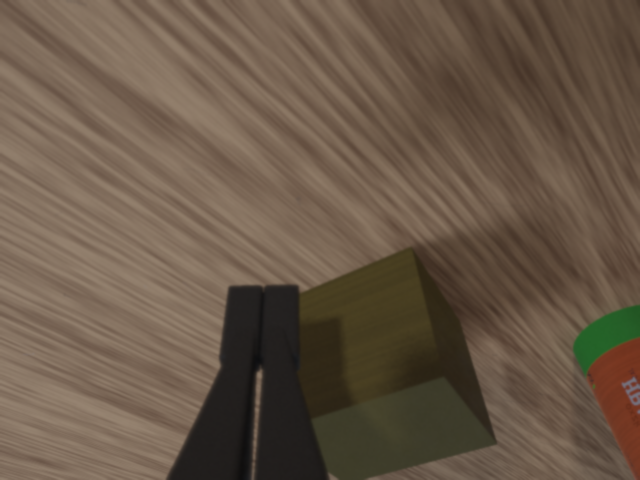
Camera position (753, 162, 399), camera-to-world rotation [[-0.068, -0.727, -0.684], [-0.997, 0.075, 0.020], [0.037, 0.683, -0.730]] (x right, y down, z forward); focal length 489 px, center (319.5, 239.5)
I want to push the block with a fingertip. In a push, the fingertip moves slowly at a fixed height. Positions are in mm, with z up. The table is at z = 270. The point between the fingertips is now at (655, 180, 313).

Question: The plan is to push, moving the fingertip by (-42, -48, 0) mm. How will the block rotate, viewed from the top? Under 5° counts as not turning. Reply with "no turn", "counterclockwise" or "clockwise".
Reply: clockwise

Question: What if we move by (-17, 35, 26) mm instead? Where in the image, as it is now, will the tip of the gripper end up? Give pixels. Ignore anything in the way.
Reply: (130, 423)
